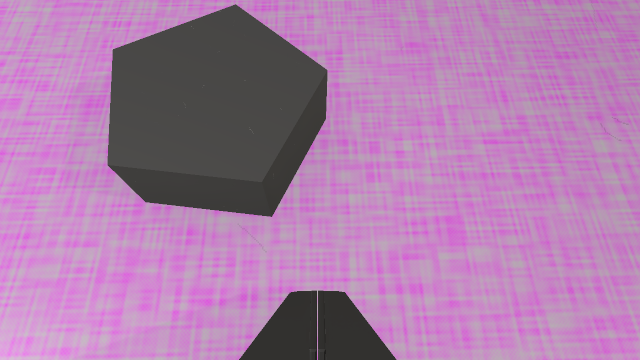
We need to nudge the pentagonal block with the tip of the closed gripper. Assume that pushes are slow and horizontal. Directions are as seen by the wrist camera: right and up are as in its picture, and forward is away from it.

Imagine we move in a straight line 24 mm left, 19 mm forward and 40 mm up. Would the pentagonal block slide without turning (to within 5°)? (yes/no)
yes

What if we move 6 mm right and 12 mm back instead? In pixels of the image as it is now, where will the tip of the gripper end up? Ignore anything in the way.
(341, 310)
